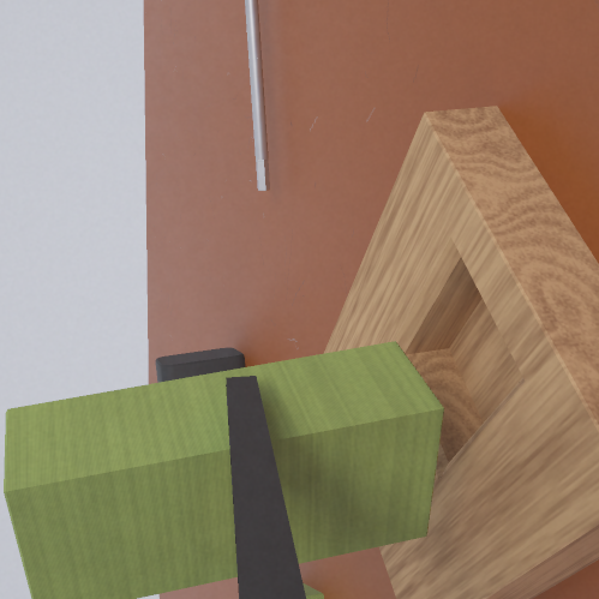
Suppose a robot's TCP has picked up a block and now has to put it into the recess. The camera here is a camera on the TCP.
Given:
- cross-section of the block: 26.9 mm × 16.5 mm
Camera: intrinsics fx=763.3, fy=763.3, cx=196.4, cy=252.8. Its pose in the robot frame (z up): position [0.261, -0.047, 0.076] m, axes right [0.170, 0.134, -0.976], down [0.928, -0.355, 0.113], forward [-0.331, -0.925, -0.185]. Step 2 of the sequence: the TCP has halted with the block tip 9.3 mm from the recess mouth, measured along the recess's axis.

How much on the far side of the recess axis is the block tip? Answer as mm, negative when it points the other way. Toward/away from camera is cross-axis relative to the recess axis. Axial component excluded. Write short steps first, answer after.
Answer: Tip at [412, 438], recess at [444, 364]
Gap along the axis ≈ 9.3 mm
Pushed straight in, it lands at [466, 429]
Its miss has a component of 6.1 px nearer to the camera
Scale that way ≈ 2.91 px/mm
Offset = 6.1 / 2.91 = 2.1 mm
Answer: -2.1
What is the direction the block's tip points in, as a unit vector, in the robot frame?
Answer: [-0.02, 0.05, -1.00]
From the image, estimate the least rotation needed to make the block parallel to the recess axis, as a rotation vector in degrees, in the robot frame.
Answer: [-3, -1, 0]
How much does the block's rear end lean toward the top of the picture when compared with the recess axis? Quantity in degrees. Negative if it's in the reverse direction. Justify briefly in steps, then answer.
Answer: Tip at [412, 438]
50 mm back along its center line: [101, 498]
If it were straight, that would be at [100, 491]
The difference has a component of 8.2 px toward the bottom of the picture
At about 6.97 px/mm, that's 8.2 / 6.97 = 1.2 mm
Its rear end leans asin(1.2 / 50) = 1° that way, so its tip points toward the top of the picture
Answer: -1
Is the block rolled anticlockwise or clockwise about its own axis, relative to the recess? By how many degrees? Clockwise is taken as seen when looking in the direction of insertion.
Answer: anticlockwise, 23 degrees
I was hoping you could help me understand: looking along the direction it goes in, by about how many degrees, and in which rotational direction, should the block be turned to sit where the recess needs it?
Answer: 23° clockwise
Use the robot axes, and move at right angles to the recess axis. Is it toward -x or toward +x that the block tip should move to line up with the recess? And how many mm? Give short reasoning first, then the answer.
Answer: Move toward the bottom of the picture ≈ -10.7 mm, along [0.99, -0.10, 0.00]
Move further from the camera ≈ 2.1 mm, along [-0.10, -0.99, 0.00]
x: -10.7 × 0.99 + 2.1 × -0.1 = -10.8 mm
Answer: -x, 10.8 mm
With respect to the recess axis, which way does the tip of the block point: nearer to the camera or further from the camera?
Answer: nearer
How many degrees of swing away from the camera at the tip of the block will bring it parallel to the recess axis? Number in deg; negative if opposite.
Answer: 3
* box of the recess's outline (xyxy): [394, 254, 513, 464]
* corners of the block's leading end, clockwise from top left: [397, 340], [446, 408], [428, 536], [386, 462]
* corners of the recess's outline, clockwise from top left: [451, 254], [513, 376], [438, 464], [394, 356]
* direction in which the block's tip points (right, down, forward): [0.98, -0.15, 0.14]
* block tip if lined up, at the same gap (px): [393, 372]
